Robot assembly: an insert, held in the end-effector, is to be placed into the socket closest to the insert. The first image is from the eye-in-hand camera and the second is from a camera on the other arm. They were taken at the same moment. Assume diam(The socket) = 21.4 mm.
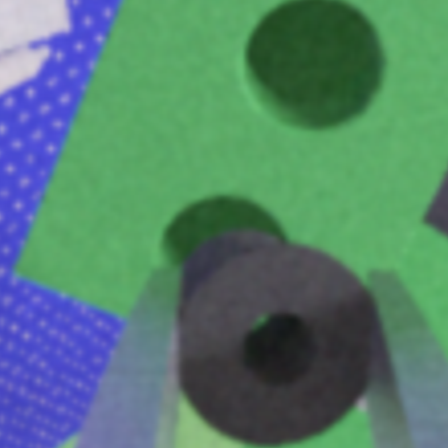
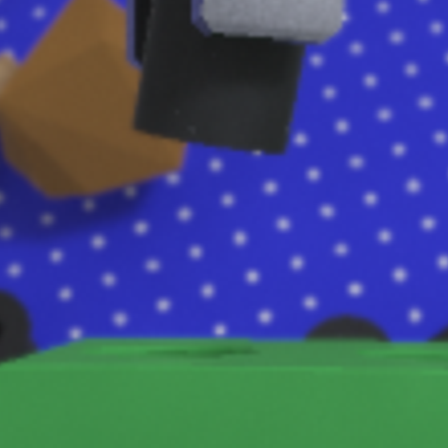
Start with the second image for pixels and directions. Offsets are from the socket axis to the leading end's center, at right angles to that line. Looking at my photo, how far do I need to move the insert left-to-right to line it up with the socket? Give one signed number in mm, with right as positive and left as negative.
-5 mm

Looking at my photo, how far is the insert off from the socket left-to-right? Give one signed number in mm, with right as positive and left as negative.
+5 mm

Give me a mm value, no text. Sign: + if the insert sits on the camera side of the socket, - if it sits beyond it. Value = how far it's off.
2

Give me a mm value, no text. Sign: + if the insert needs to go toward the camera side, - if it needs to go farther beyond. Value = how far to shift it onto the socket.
-2

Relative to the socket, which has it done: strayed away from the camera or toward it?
toward

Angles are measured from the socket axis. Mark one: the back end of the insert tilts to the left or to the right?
right

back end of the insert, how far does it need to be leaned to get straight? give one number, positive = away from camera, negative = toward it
+11.1°

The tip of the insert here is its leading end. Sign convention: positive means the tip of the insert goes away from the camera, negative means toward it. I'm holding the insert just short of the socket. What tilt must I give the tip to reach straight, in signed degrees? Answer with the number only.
-11.1

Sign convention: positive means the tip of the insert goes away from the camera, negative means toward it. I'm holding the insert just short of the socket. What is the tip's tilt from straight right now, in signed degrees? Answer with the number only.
11.1
